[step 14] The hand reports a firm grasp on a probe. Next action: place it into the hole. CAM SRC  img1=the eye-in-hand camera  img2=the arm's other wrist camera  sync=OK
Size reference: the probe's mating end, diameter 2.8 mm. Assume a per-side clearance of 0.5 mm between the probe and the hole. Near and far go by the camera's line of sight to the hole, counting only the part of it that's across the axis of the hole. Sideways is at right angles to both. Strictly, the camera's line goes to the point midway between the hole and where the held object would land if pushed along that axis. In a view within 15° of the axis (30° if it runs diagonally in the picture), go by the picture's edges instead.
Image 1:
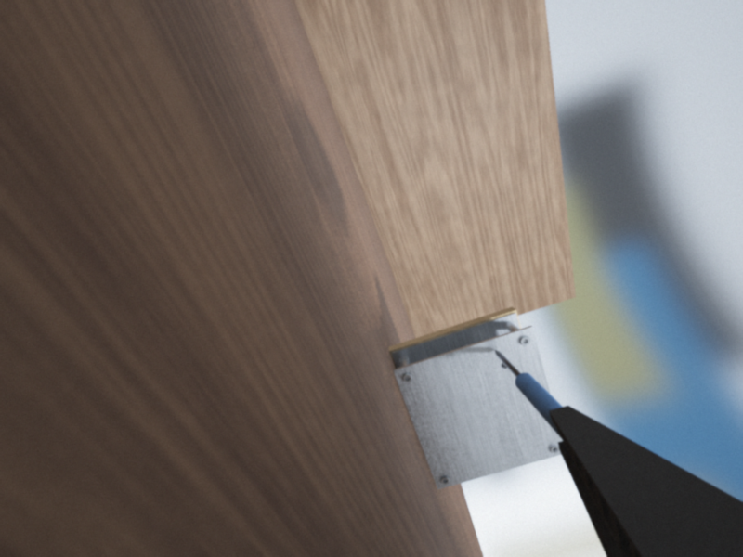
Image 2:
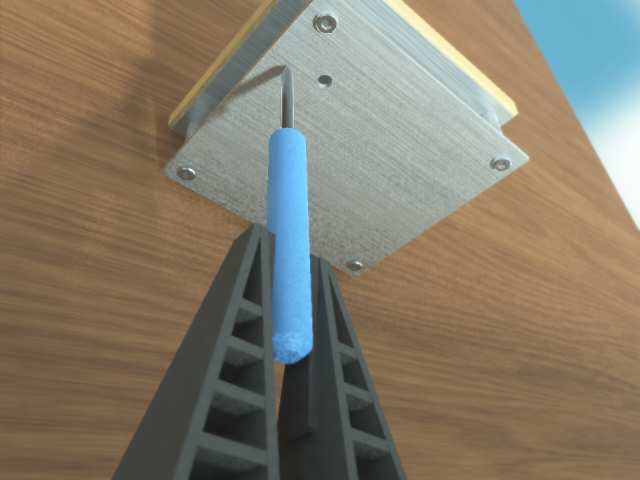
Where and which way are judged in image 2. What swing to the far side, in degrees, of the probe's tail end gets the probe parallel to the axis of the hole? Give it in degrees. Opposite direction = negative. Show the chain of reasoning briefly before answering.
If it were straight, the probe would be seen about 33° from end-on
It's seen about 31° from end-on
Its tail end leans 33 - 31 = 2° to the near side, so its tip points to the far side
Answer: 2
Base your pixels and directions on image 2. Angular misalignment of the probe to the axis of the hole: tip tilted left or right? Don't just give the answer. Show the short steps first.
Tip at (287, 65)
50 mm back along its center line: (287, 211)
If it were straight, that would be at (279, 218)
The difference has a component of 8.1 px right
At about 5.44 px/mm, that's 8.1 / 5.44 = 1.5 mm
Its tail end leans asin(1.5 / 50) = 2° that way, so its tip points left
Answer: Left
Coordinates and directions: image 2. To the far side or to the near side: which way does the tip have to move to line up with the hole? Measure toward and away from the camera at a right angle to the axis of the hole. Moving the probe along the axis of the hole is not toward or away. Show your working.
Image 2: tip at (287, 65), hole at (324, 81)
Image 1: tip at (495, 350), hole at (504, 365)
Let g be the gap along the axis, d the offset away from image 2's camera, and s the offset to the right in image 2
s ≈ -9.1 mm
In image 2 it looks -3.9 mm out along the axis: 0.56 g + 0.83 d + 0.04 s = -3.9
In image 1 it looks 0.9 mm across the axis (right is positive): -0.94 d + 0.34 s = 0.9
Solving: g = 0.0 mm, d = -4.2 mm
Answer: Far side
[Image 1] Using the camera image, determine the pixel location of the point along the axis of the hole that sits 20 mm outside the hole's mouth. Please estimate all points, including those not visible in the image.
(521, 387)
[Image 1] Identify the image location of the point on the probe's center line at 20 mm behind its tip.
(513, 369)
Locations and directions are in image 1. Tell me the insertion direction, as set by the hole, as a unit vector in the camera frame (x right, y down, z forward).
[0.01, -0.23, 0.97]
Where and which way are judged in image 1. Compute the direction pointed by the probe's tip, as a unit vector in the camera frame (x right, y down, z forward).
[-0.03, -0.22, 0.98]
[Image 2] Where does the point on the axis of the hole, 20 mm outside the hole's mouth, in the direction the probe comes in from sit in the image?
(325, 133)
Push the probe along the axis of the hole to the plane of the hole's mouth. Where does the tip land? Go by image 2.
(287, 65)
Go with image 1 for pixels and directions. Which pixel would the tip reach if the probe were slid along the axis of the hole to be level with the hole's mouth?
(494, 349)
